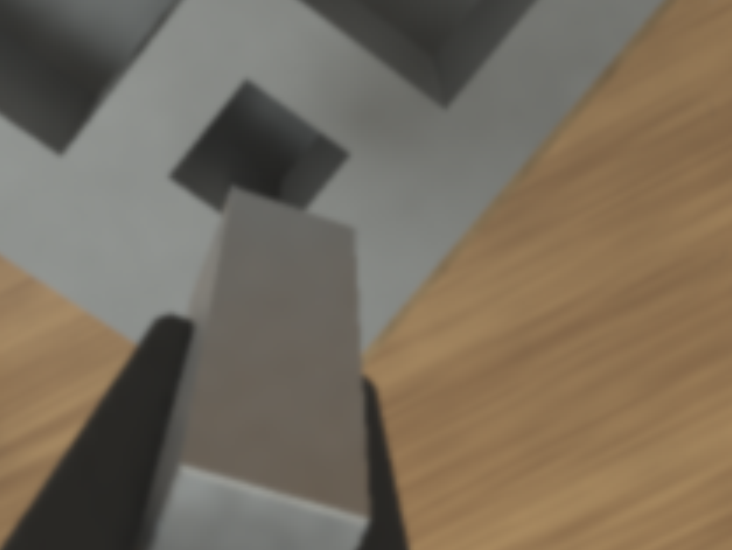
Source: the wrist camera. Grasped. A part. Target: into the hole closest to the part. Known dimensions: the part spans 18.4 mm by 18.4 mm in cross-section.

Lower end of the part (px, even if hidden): (272, 262)
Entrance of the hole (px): (259, 165)
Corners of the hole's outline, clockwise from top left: (246, 77), (351, 154), (272, 250), (167, 177)
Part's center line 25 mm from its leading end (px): (264, 345)
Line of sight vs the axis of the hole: 20°
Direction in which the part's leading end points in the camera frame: [-0.09, -0.28, 0.96]
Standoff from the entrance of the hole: 44.7 mm
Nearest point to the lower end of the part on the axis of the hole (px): (240, 271)
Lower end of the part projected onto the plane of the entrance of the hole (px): (285, 158)

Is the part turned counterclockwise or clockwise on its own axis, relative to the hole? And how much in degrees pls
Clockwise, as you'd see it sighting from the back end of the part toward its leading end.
17° counterclockwise

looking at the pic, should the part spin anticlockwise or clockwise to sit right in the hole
clockwise

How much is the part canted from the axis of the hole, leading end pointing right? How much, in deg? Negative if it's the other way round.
-1

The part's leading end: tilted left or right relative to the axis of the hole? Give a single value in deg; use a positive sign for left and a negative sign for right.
+1
